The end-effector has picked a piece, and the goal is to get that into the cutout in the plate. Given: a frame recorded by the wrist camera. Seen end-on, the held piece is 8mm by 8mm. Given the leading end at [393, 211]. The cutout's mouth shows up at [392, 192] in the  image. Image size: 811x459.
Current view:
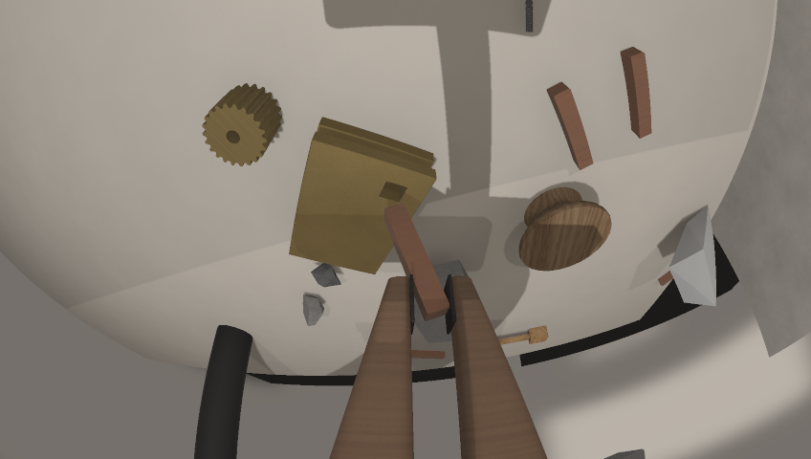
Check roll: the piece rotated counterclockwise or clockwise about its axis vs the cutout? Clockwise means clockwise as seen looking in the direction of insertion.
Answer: counterclockwise
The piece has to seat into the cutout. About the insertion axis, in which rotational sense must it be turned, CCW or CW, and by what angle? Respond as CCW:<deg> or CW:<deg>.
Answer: CW:21
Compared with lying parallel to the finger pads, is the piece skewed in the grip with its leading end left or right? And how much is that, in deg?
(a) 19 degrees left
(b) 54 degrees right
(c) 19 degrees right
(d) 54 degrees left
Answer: a
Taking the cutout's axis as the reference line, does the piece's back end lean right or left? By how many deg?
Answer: right, 19 degrees
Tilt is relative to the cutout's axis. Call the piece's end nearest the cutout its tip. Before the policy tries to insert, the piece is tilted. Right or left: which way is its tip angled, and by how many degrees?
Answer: Left, 19 degrees
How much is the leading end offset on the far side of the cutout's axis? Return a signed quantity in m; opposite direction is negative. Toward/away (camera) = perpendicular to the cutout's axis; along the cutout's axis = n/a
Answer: 0.003
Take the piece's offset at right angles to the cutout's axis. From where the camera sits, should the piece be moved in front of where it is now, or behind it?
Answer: in front
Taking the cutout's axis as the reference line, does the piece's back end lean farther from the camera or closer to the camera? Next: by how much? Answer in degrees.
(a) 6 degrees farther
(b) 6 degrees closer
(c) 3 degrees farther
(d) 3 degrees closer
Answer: a
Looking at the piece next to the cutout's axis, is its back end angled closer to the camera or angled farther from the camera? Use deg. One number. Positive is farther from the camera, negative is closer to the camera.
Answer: 6
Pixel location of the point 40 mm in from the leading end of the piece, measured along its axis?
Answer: [431, 301]
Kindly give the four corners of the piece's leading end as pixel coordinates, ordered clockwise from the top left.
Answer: [385, 207], [402, 203], [401, 214], [385, 218]
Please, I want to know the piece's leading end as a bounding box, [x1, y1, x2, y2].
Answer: [385, 203, 402, 218]
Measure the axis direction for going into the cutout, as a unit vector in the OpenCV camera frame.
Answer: [-0.01, -0.76, 0.65]
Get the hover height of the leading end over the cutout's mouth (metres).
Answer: 0.008 m
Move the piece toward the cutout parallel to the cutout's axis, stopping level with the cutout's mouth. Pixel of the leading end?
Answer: [393, 197]
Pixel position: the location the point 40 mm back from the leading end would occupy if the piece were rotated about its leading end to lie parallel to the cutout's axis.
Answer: [392, 302]
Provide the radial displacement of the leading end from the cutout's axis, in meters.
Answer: 0.003 m
